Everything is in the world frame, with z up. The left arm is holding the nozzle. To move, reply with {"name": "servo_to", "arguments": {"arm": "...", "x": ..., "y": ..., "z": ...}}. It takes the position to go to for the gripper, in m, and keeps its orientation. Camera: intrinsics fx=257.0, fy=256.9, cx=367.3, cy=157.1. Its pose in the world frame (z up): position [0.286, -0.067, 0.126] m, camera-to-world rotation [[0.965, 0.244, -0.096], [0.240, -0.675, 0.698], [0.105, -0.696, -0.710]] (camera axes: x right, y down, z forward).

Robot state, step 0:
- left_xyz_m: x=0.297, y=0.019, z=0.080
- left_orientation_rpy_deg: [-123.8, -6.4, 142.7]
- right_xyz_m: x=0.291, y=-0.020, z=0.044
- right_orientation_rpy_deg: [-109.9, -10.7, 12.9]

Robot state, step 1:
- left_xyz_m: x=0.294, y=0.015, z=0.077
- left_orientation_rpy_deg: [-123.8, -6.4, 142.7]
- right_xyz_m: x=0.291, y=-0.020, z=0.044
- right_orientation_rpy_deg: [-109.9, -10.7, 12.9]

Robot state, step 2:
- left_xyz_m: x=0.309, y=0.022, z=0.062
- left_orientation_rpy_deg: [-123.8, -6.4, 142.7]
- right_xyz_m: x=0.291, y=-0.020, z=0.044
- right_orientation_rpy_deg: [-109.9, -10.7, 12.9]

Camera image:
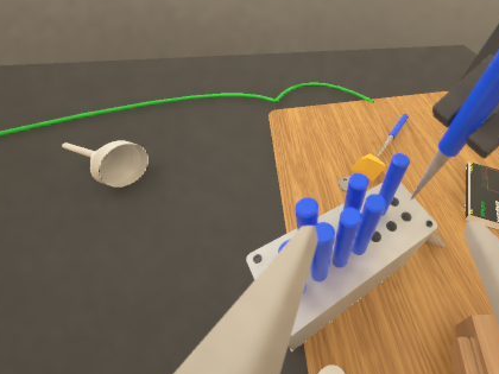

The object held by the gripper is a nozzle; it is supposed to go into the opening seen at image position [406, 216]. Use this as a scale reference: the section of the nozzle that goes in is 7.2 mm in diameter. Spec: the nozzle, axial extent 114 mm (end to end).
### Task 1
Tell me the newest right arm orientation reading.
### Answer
[-109.9, -10.7, 12.9]

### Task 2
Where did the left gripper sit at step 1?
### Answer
x=0.294, y=0.015, z=0.077

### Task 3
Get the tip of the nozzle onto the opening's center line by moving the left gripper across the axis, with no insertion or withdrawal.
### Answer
{"name": "servo_to", "arguments": {"arm": "left", "x": 0.313, "y": 0.025, "z": 0.062}}

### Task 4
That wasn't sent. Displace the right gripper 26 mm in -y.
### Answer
{"name": "servo_to", "arguments": {"arm": "right", "x": 0.291, "y": -0.046, "z": 0.044}}
